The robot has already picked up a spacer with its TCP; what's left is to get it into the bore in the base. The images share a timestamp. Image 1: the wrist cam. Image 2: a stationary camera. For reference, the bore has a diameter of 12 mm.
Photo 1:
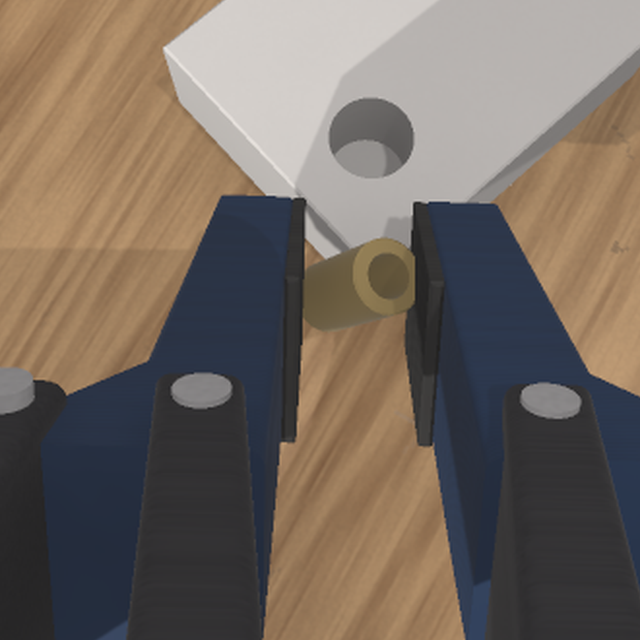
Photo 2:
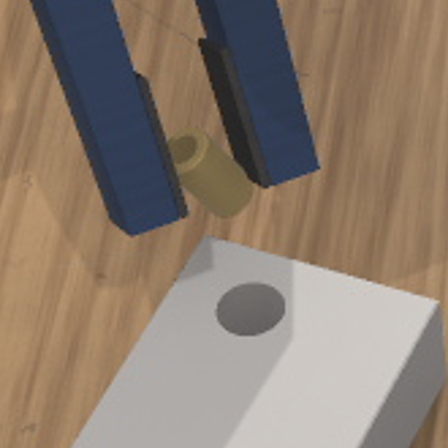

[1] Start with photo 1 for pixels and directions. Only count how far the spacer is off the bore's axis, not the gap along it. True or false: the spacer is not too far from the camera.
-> True

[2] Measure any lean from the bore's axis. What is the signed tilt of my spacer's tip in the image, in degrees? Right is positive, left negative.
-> -26°

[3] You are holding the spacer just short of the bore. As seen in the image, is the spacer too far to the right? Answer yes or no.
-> No
